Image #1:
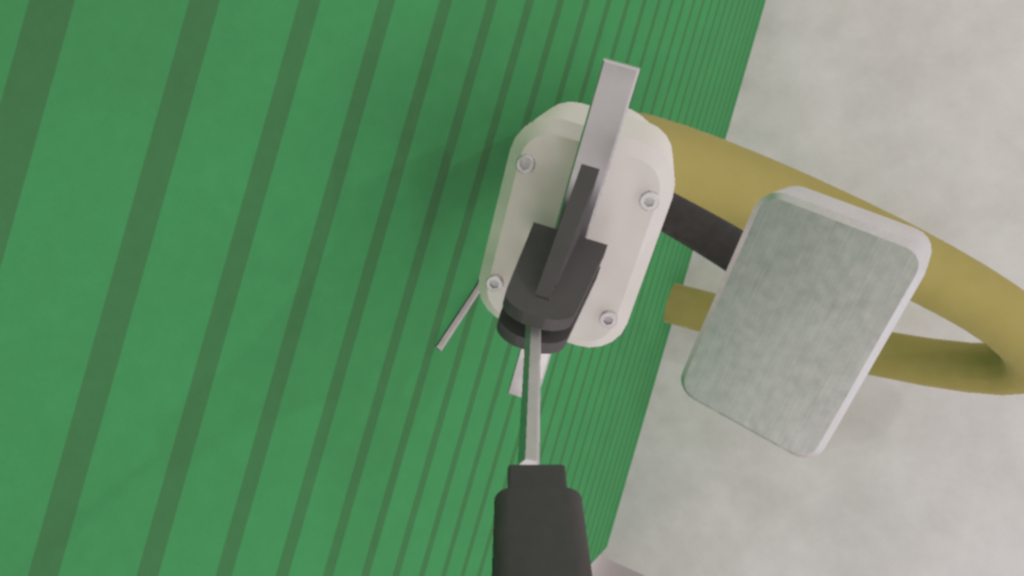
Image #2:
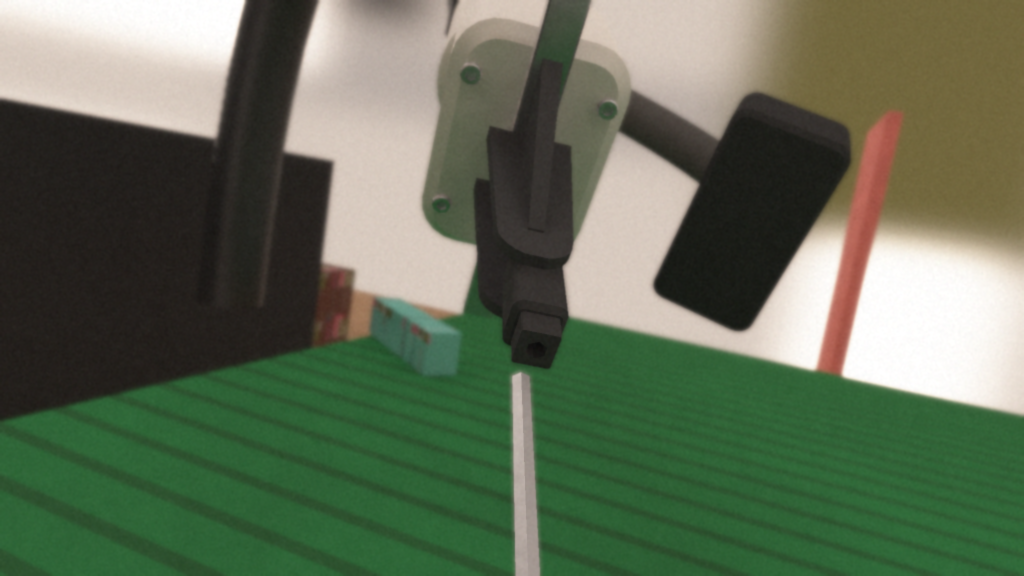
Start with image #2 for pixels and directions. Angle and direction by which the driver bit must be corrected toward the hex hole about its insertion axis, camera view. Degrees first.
14° clockwise

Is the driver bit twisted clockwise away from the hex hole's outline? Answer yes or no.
No

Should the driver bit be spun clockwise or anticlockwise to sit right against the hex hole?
clockwise

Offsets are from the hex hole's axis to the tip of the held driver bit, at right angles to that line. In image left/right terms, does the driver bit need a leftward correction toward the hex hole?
No

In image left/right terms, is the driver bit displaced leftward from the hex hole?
Yes

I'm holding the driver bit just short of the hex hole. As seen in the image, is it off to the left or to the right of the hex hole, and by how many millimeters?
To the left, 3 mm

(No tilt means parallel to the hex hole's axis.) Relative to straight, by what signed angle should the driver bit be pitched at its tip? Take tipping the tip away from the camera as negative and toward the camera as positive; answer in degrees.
+3°

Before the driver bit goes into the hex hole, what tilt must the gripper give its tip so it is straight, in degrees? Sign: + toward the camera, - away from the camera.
+3°

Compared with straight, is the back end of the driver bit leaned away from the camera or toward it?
Toward the camera
